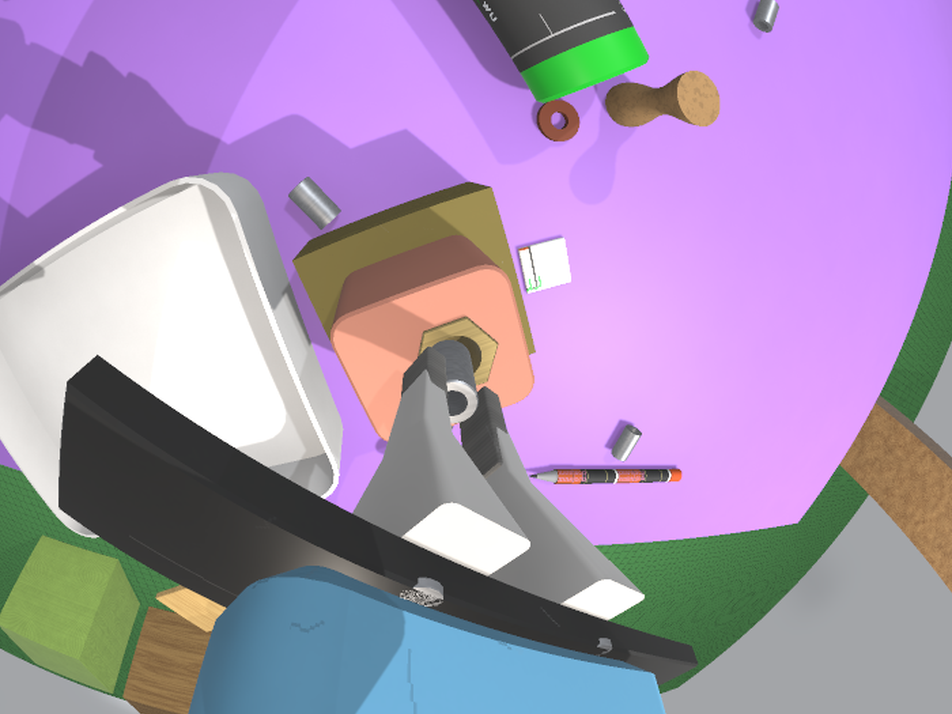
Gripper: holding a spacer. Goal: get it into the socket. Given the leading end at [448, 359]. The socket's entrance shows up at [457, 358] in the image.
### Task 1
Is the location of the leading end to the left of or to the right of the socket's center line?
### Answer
left
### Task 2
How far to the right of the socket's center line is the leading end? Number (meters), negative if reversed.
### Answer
-0.003
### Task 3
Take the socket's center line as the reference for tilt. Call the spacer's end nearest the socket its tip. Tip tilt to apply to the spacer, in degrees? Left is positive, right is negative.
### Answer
+6°
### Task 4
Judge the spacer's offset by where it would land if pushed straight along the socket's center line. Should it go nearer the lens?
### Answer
No
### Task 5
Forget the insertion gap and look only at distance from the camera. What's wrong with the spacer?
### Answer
Too close to the camera.
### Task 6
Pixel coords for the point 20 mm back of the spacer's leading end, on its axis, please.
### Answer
[451, 396]
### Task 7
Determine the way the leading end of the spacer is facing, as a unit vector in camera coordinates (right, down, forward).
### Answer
[-0.01, -0.52, 0.85]
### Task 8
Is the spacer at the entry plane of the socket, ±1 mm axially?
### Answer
yes
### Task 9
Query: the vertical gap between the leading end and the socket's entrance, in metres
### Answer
0.001 m
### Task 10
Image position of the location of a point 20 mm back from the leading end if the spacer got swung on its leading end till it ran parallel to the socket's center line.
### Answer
[460, 394]
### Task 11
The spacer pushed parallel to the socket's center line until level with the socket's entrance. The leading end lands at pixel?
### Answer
[448, 358]
